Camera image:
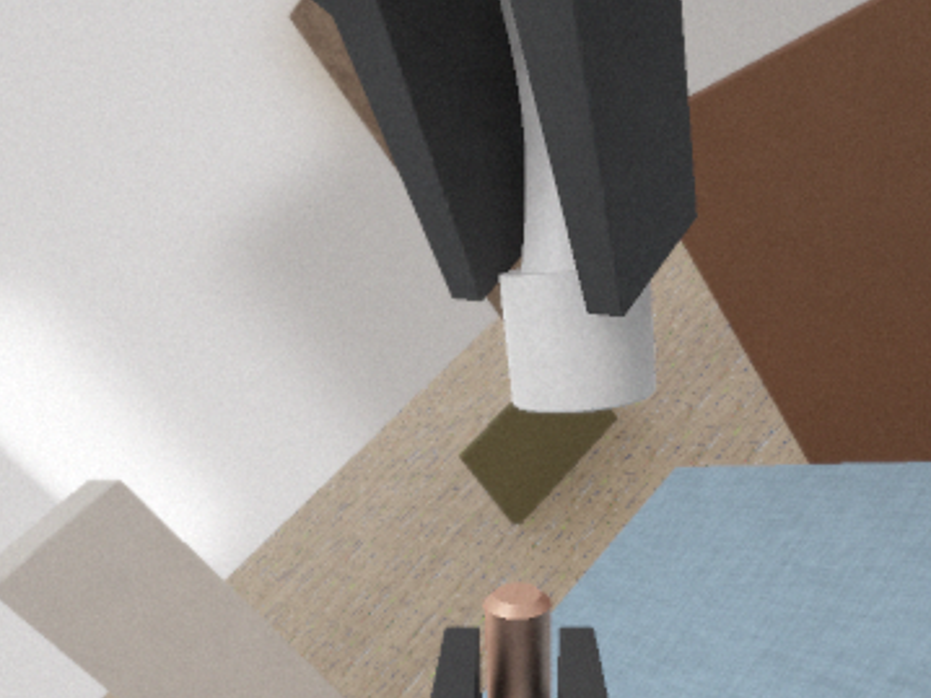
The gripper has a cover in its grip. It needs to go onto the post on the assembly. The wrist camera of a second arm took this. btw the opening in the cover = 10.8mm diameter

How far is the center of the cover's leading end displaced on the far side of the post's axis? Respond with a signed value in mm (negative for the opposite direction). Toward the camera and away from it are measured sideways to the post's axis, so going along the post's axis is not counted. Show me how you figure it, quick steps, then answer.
Leading end at (584, 396), post at (517, 593)
Gap along the axis ≈ 28.5 mm
Pushed straight on, it lands at (579, 581)
Its miss has a component of 12.4 px away from the camera
Scale that way ≈ 3.09 px/mm
Offset = 12.4 / 3.09 = 4.0 mm
Final answer: 4.0
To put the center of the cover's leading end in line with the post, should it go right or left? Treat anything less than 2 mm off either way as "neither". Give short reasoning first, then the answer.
Leading end at (584, 396), post at (517, 593)
Gap along the axis ≈ 28.5 mm
Pushed straight on, it lands at (579, 581)
Its miss has a component of 62.0 px right
Scale that way ≈ 6.69 px/mm
Offset = 62.0 / 6.69 = 9.3 mm
Final answer: left
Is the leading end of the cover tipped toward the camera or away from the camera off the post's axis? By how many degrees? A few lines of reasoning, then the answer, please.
If it were straight, the cover would be seen about 75° from end-on
It's seen about 78° from end-on
Its rear end leans 78 - 75 = 3° away from the camera, so its leading end points toward the camera
Final answer: toward, 3°
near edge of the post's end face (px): (516, 604)
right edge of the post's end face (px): (541, 593)
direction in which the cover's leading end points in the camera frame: [0.10, 0.92, 0.38]
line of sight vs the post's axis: 62°
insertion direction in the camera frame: [0.01, 0.90, 0.44]
